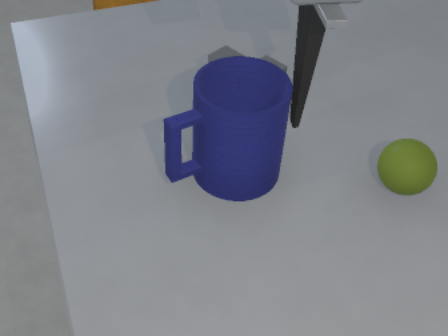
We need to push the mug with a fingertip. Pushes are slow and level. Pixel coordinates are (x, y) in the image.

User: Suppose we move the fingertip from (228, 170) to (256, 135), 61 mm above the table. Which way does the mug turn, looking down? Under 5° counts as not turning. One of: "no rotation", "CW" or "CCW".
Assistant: CCW
